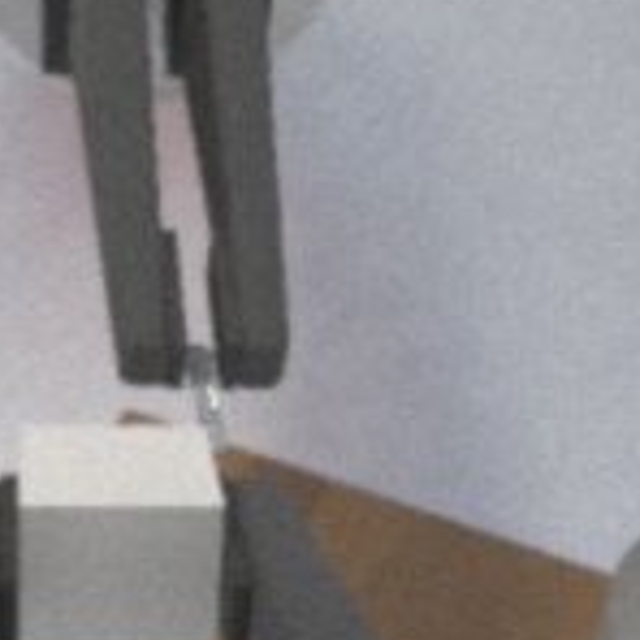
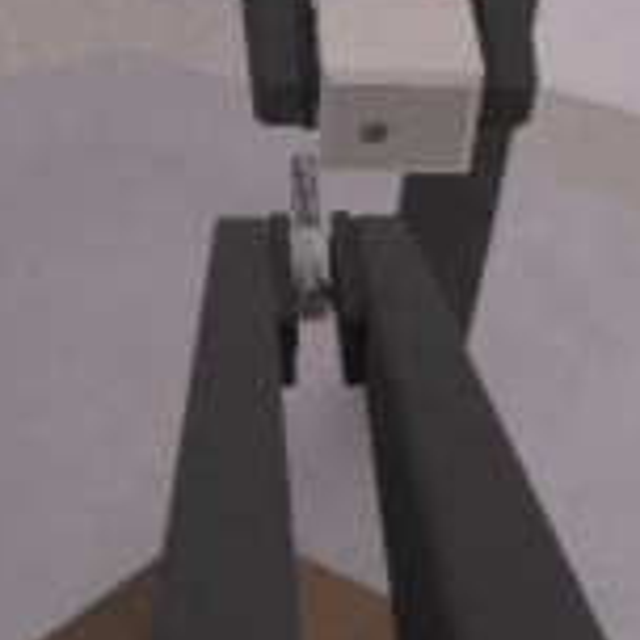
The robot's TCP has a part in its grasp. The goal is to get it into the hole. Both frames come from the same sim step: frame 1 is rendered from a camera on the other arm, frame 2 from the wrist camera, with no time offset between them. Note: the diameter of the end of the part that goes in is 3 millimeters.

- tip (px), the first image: (215, 439)
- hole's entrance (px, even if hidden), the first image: (137, 500)
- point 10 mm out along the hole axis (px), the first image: (132, 461)
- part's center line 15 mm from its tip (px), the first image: (203, 388)
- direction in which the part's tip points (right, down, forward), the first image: [0.00, 0.46, -0.89]
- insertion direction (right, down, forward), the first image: [0.00, 0.45, -0.89]
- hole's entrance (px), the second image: (374, 137)
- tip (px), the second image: (303, 161)
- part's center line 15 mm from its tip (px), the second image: (308, 249)
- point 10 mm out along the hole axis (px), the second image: (380, 191)
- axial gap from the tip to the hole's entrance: 8.5 mm
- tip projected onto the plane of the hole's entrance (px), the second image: (300, 115)
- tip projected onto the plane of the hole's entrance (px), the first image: (224, 471)

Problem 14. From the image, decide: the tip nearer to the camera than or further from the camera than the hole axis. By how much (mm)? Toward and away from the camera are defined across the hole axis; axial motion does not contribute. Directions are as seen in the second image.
4.5 mm nearer

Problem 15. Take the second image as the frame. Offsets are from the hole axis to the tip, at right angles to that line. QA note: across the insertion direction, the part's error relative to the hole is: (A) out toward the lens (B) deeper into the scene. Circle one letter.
A

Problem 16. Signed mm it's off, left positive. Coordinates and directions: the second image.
8.7 mm

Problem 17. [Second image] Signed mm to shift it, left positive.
-8.7 mm
